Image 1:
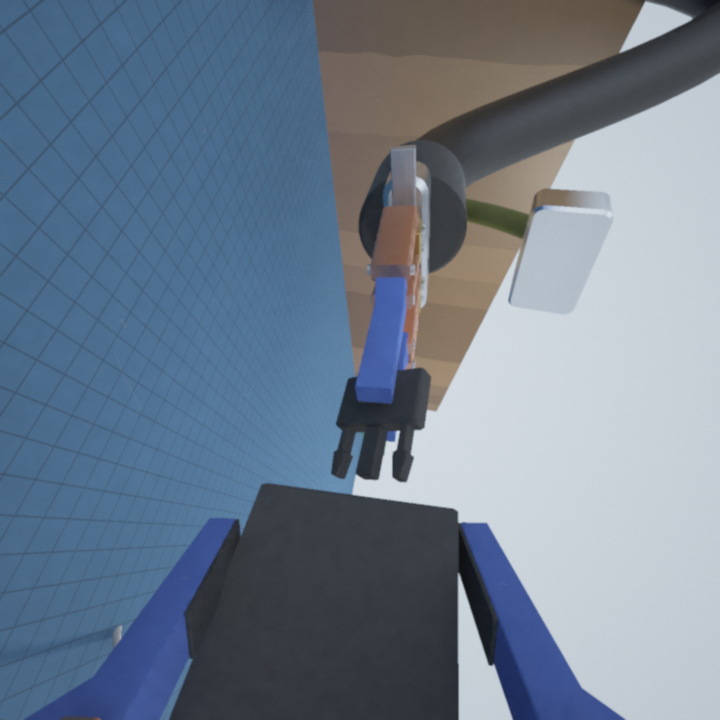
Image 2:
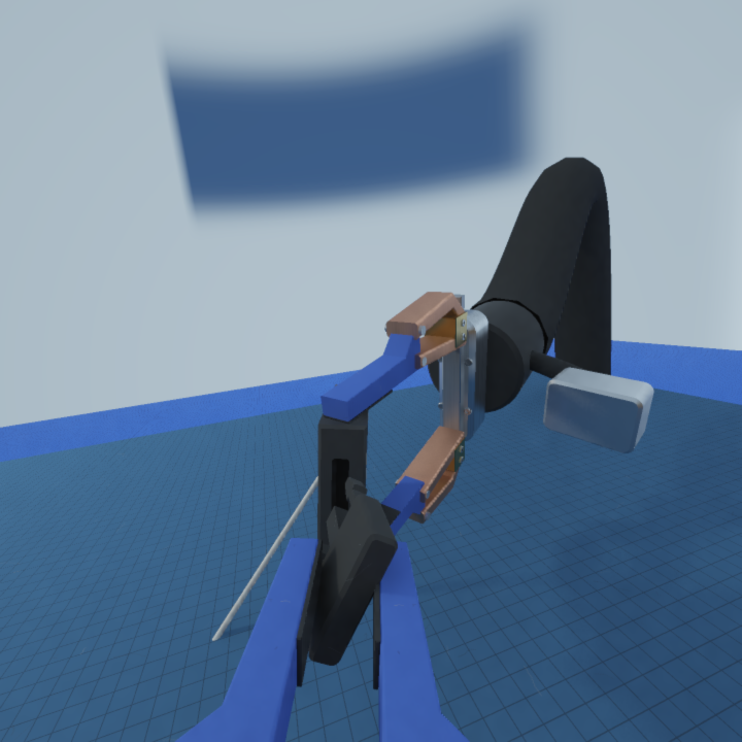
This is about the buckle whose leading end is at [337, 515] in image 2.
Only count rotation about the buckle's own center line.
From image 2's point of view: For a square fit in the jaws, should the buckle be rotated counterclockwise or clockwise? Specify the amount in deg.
counterclockwise, 25°
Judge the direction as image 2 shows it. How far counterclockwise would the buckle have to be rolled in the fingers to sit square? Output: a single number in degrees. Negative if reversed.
+25
